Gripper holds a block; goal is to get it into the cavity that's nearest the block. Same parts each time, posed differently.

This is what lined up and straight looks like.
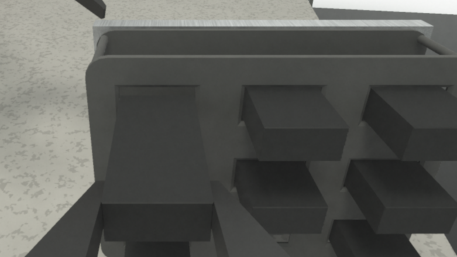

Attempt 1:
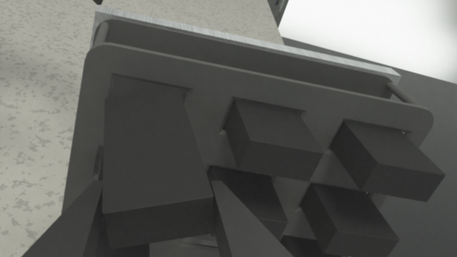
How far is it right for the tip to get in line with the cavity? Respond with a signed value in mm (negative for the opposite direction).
2.2
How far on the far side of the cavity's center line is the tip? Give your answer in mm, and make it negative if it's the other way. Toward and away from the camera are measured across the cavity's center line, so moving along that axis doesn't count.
-2.1
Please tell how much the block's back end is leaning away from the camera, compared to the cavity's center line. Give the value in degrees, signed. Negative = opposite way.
1
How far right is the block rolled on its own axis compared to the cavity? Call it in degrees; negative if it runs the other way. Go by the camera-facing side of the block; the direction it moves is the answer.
-19
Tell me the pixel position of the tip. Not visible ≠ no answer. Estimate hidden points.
(144, 107)
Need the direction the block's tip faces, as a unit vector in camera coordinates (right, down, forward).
[-0.10, -0.48, 0.87]

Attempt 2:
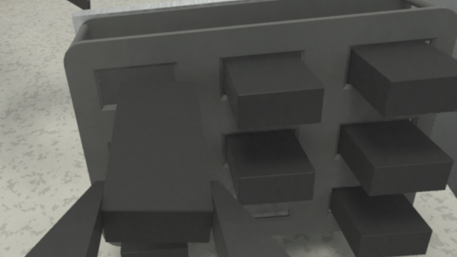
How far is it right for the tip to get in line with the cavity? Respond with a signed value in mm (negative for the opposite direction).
-11.0
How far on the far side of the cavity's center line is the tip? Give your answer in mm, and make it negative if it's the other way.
-1.5
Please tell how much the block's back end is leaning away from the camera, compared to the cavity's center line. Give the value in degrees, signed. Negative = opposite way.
8
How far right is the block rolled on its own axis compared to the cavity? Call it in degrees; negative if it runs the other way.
6
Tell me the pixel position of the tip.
(158, 96)
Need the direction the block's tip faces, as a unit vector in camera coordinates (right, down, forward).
[0.01, -0.58, 0.81]

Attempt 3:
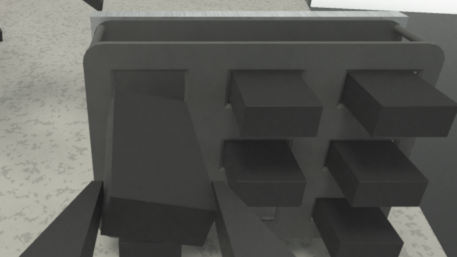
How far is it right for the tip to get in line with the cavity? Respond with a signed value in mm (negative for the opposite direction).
1.2
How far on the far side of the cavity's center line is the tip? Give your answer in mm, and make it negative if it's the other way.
0.1
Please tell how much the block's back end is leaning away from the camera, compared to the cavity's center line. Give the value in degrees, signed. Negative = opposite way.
0
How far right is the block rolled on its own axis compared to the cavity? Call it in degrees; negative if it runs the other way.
14
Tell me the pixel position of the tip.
(146, 110)
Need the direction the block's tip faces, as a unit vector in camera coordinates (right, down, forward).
[-0.08, -0.46, 0.88]

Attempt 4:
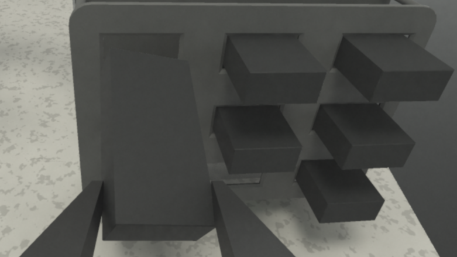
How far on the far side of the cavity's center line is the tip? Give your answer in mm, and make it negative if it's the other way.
-6.9
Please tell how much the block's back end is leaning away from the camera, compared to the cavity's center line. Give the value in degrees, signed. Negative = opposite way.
21
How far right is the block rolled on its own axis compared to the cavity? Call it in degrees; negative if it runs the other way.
15
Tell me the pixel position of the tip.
(144, 66)
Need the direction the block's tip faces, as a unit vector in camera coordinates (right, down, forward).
[-0.09, -0.81, 0.58]

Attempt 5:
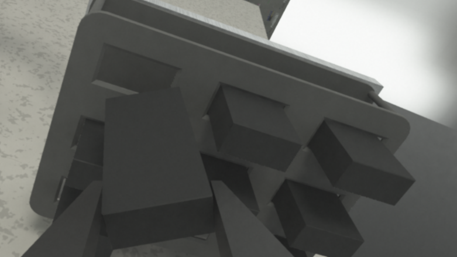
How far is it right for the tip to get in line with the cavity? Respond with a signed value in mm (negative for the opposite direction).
-6.1
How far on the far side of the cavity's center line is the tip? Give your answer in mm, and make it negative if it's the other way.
9.5
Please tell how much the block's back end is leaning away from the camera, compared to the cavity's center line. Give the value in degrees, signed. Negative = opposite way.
1
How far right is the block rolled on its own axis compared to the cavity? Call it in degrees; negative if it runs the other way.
-28
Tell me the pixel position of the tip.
(145, 107)
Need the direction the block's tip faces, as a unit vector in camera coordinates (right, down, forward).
[-0.10, -0.49, 0.87]

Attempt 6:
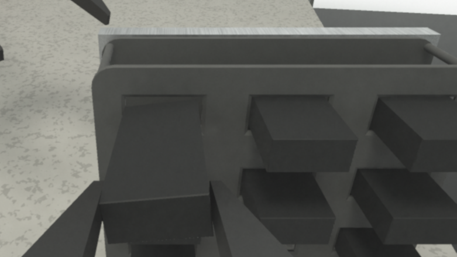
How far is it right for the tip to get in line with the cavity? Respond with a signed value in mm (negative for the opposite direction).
0.5
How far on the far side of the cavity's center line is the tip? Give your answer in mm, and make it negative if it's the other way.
0.6
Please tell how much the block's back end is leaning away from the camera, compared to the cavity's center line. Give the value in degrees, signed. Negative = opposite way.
-4
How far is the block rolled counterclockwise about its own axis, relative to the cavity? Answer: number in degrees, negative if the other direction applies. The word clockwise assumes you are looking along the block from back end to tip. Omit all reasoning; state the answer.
8
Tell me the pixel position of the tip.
(162, 118)
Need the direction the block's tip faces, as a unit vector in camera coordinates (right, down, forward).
[0.04, -0.39, 0.92]

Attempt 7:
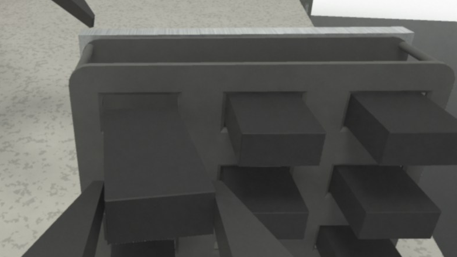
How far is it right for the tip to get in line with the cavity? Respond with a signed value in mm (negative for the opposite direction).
-0.3
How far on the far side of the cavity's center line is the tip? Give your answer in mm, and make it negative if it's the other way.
2.7
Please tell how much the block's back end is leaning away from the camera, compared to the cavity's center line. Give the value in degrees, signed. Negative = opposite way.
-6
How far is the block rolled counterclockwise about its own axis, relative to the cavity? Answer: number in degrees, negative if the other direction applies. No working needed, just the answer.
0
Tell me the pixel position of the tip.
(140, 123)
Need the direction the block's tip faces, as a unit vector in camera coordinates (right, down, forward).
[-0.14, -0.35, 0.93]
